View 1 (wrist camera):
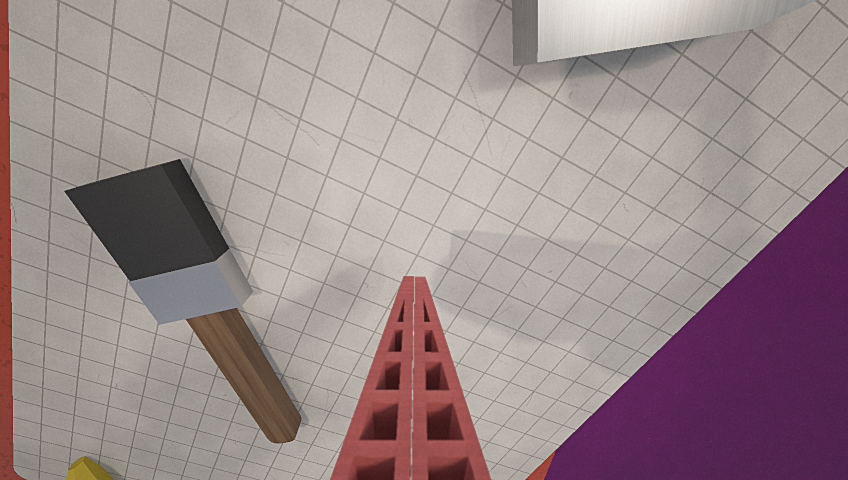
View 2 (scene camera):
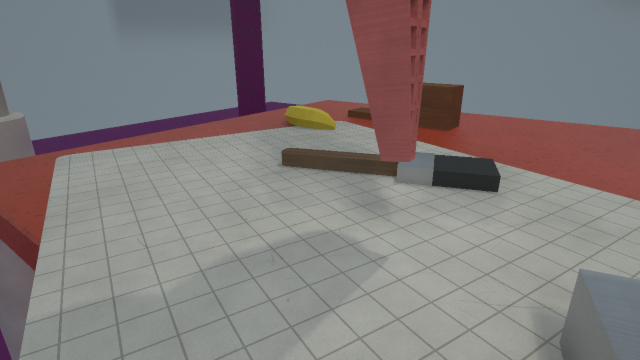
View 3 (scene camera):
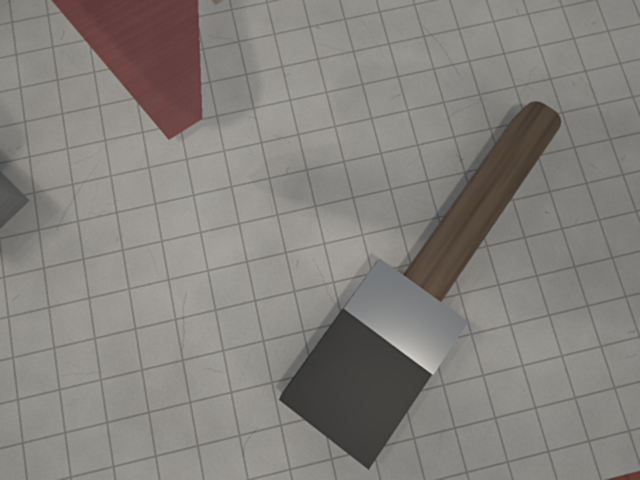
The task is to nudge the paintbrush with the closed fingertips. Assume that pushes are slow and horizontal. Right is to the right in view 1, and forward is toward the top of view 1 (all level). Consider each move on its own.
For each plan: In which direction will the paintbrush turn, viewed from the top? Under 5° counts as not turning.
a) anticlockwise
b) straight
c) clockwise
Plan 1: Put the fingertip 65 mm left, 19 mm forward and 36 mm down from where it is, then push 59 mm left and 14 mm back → a
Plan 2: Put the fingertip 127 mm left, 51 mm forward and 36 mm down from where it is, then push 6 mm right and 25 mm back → b
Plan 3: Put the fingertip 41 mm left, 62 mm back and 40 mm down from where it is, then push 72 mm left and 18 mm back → c
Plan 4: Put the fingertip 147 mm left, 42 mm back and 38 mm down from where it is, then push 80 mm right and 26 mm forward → c
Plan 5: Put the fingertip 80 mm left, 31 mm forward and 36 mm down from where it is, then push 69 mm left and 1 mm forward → a
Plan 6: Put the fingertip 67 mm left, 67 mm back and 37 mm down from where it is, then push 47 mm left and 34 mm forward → c
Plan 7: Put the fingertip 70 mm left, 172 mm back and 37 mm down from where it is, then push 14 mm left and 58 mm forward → b
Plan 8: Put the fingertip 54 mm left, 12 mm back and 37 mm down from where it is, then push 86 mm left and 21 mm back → a
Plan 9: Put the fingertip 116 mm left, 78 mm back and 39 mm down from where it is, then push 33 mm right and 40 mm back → a
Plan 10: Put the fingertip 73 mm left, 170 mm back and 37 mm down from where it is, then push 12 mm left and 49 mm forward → b
